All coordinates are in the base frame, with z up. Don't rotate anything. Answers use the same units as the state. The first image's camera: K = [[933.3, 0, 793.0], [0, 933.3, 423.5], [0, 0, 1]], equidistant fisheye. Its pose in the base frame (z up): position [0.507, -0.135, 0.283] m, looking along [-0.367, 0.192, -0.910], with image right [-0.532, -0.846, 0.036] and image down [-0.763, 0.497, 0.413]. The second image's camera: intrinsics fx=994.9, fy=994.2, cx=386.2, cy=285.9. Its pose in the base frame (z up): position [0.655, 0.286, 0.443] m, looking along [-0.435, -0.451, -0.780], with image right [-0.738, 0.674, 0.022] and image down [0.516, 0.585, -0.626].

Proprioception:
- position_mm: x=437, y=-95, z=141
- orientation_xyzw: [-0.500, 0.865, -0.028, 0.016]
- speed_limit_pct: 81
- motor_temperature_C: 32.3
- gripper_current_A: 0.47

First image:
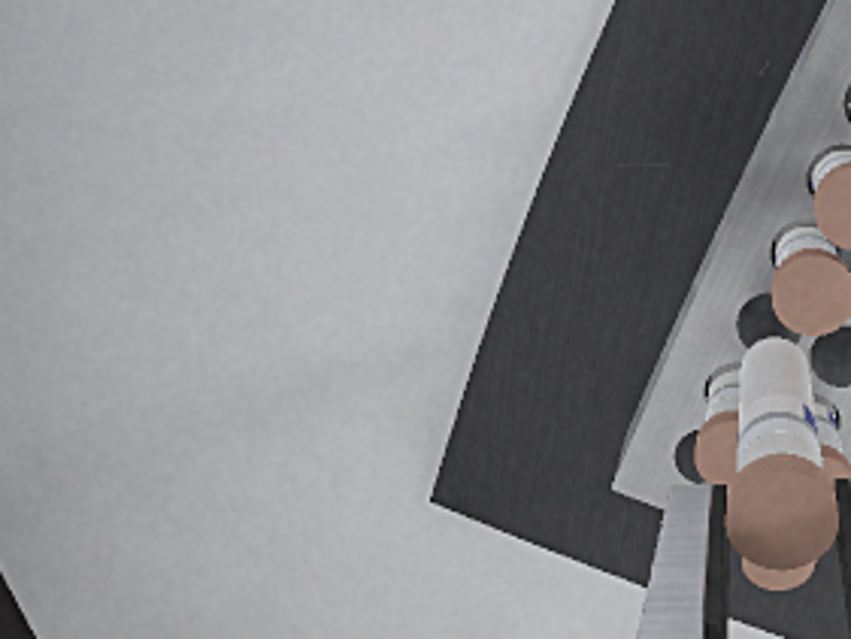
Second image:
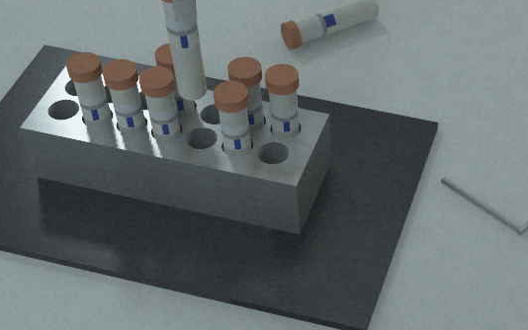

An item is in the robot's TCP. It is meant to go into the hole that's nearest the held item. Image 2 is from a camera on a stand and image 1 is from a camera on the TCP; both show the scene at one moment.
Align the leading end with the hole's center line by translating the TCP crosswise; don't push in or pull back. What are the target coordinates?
x=437, y=-94, z=141
